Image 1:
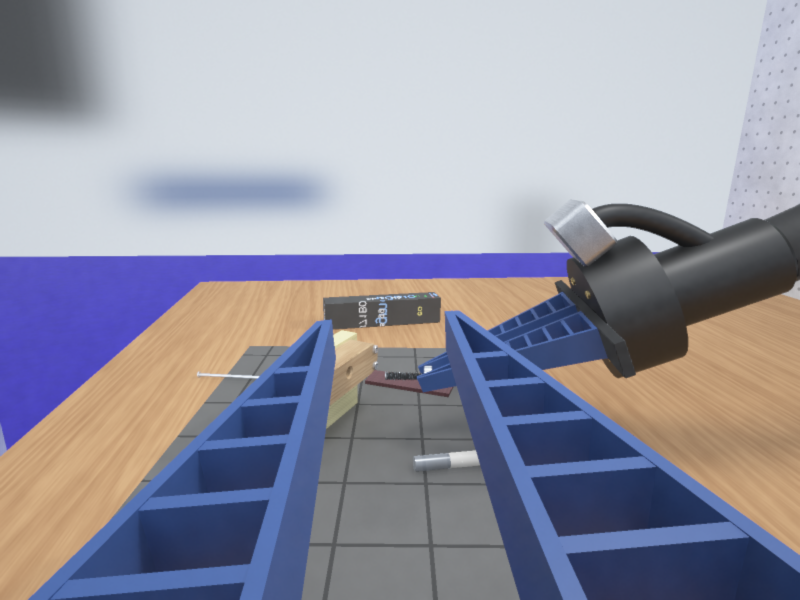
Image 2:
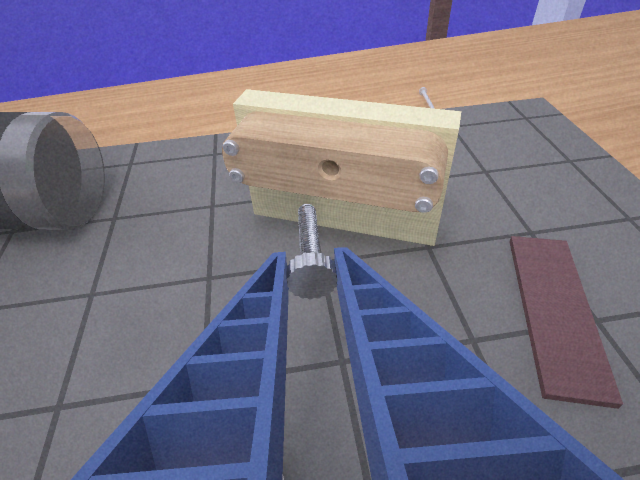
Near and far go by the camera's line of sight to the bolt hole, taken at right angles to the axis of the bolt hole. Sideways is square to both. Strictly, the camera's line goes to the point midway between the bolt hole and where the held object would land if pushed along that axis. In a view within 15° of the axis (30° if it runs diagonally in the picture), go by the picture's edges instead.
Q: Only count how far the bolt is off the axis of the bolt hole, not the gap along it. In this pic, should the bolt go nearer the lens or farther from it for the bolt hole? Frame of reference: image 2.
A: Farther

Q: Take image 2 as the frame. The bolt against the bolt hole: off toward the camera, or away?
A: toward the camera

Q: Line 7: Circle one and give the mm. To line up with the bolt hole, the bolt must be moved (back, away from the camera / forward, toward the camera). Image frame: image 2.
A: Back, away from the camera, 3 mm

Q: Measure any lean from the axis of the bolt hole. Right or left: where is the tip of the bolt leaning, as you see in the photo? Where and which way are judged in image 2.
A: left

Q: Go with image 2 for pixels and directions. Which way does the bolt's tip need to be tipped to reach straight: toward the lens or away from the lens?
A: Toward the lens, by 10°.
